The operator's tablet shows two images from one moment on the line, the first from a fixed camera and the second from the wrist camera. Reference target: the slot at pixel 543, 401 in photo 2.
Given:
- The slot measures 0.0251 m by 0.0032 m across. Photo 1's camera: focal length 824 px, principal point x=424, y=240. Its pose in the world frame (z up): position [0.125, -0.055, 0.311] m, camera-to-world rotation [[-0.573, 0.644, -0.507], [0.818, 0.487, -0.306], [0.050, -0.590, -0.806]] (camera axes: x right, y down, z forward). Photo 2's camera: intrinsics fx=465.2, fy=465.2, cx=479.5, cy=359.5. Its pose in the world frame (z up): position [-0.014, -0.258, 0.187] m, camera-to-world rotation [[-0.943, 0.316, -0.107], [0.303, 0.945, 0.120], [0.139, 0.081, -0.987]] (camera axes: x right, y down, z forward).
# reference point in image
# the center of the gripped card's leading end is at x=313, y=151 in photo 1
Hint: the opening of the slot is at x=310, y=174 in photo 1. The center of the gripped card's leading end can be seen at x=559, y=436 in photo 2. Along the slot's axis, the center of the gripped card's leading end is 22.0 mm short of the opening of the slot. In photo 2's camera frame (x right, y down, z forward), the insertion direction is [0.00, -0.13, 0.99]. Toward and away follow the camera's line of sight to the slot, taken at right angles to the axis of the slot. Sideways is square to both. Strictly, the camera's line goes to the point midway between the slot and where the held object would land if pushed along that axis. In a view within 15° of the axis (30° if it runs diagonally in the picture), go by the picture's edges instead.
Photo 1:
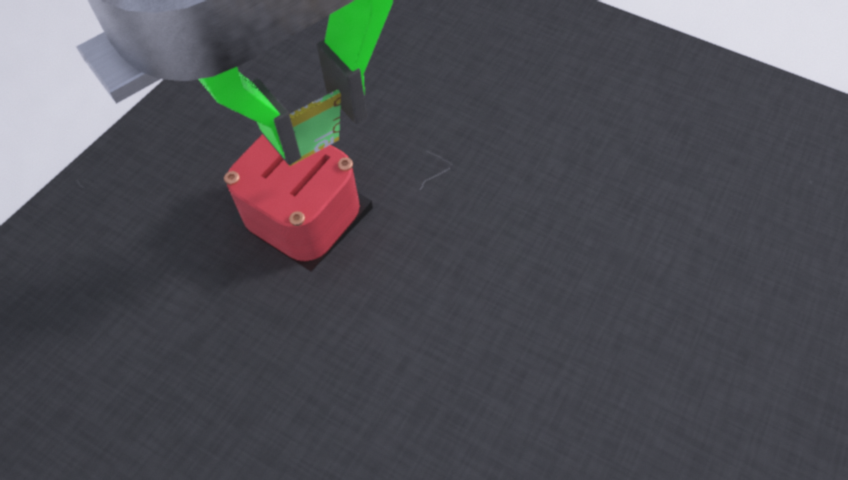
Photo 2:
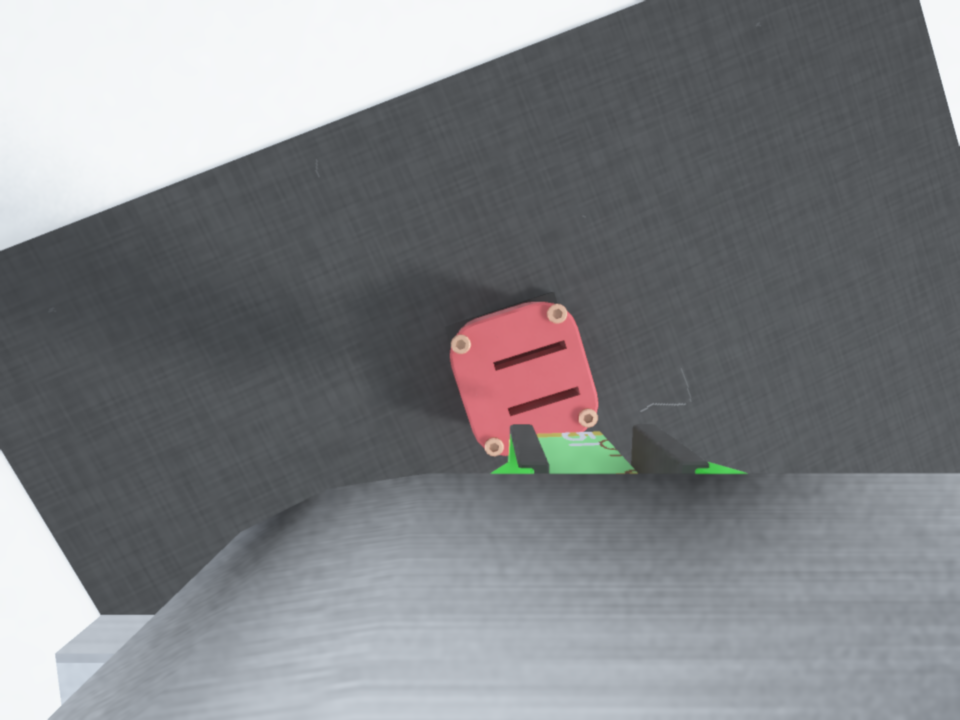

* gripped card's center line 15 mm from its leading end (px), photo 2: x=575, y=458
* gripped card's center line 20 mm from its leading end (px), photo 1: x=313, y=123
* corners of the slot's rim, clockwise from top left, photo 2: x=507, y=408, x=578, y=386, x=580, y=394, x=510, y=416
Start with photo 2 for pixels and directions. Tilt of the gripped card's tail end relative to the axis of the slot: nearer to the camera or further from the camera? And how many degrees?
9° further
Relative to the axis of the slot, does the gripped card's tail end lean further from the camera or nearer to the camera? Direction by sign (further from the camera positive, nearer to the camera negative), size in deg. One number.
9
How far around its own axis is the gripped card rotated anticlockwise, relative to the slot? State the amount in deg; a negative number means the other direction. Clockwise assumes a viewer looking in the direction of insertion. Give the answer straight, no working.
-18
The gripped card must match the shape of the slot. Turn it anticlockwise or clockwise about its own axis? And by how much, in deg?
18° anticlockwise
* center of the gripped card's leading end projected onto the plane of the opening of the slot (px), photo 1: x=320, y=181
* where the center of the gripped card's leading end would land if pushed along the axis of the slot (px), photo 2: x=548, y=417
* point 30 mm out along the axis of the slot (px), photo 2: x=558, y=424
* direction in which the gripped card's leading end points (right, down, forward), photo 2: [-0.10, -0.24, 0.97]
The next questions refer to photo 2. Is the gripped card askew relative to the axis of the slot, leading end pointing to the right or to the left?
left
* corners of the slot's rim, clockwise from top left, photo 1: x=325, y=153, x=330, y=156, x=294, y=196, x=289, y=193
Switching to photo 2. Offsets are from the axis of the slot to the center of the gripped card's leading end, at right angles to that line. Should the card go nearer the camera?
Yes
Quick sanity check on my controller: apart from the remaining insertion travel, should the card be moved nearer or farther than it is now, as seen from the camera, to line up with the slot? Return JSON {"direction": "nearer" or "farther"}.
{"direction": "nearer"}
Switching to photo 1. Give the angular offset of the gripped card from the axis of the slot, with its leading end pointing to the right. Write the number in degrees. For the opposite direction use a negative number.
-8
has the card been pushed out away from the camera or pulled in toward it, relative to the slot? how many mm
pulled in toward the camera, 4.5 mm
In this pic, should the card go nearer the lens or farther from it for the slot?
Farther
